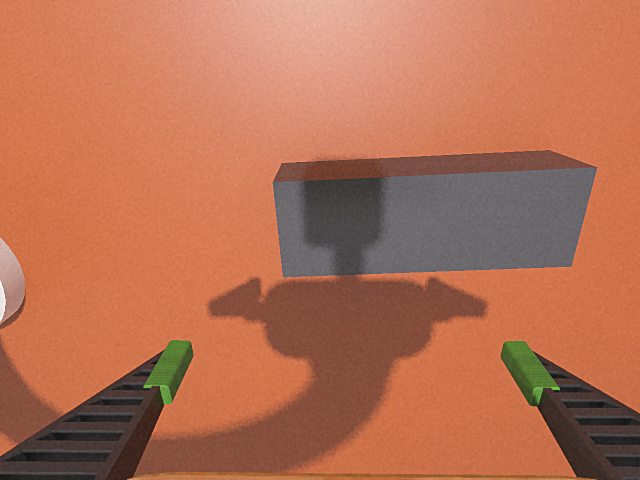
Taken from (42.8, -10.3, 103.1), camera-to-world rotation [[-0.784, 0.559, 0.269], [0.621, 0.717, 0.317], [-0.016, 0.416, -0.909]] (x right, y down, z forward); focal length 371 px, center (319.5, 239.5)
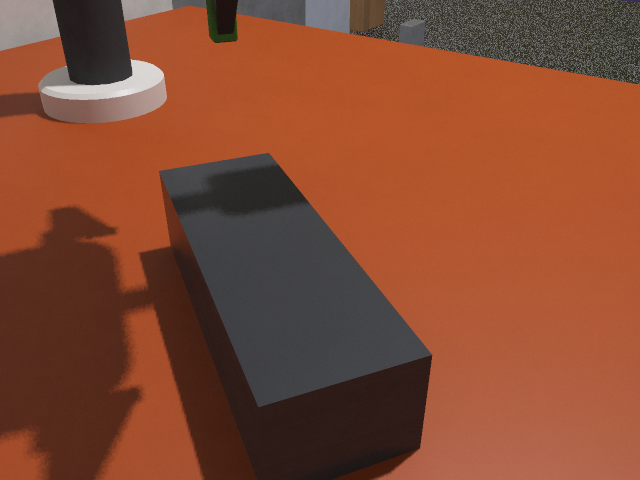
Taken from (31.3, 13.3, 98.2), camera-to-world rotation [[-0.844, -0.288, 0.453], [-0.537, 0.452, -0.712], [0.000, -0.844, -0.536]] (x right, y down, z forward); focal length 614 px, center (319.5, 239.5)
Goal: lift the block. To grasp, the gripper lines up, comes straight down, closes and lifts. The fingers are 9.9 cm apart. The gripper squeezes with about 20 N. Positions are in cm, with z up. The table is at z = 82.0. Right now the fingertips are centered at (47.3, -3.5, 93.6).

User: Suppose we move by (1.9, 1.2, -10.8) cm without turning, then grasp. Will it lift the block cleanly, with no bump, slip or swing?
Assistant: No.

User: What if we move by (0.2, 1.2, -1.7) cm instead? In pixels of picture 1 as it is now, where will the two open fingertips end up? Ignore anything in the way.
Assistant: (227, 341) and (492, 341)

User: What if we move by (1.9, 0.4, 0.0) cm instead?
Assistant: (163, 381) and (455, 382)
